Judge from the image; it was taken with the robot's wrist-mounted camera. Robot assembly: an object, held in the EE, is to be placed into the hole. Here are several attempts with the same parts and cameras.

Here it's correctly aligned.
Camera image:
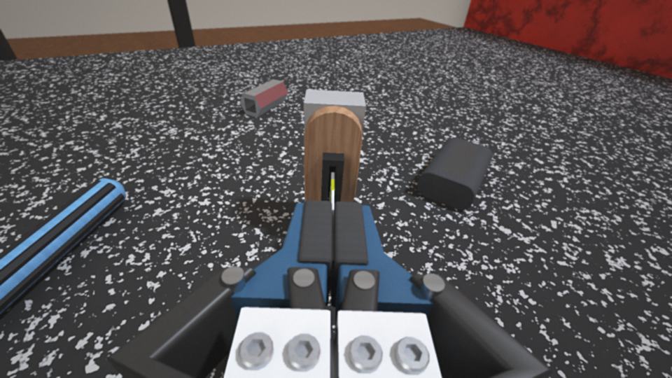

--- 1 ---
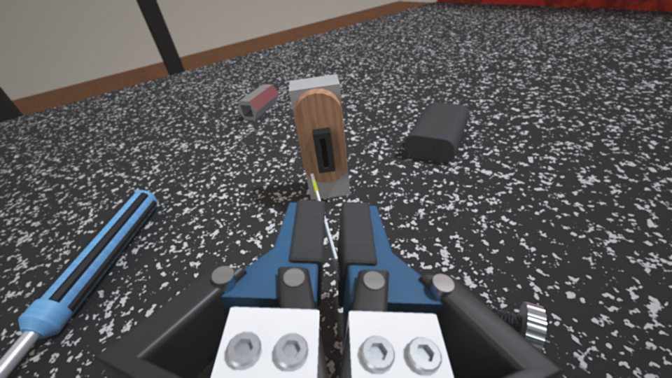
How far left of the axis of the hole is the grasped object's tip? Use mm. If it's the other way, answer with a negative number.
+5.0
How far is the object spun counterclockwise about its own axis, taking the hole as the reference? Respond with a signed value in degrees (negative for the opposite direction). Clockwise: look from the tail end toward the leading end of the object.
+1
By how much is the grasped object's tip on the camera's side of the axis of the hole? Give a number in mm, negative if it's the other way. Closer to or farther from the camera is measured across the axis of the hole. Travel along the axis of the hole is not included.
+2.8
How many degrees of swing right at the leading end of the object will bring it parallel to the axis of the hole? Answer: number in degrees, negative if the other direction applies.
+8
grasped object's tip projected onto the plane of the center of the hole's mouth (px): (312,149)
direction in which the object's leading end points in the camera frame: [-0.21, -0.60, 0.77]
